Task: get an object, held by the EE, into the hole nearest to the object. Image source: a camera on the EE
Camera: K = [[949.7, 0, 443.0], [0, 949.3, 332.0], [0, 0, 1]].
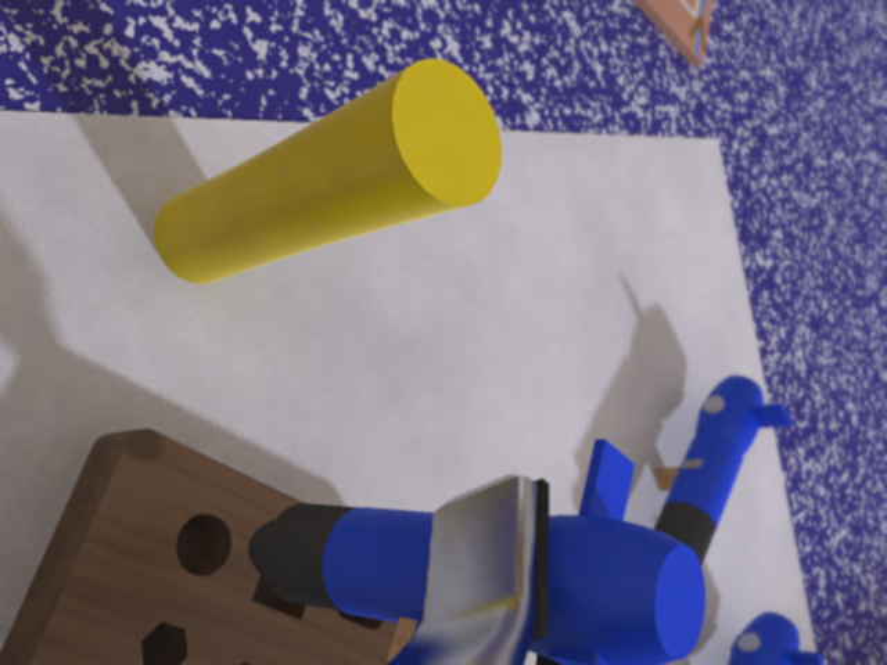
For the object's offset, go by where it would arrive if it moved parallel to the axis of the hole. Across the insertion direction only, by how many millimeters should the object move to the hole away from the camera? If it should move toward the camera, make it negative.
-2 mm

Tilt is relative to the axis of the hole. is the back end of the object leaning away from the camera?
yes

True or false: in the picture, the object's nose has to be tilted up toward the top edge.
False
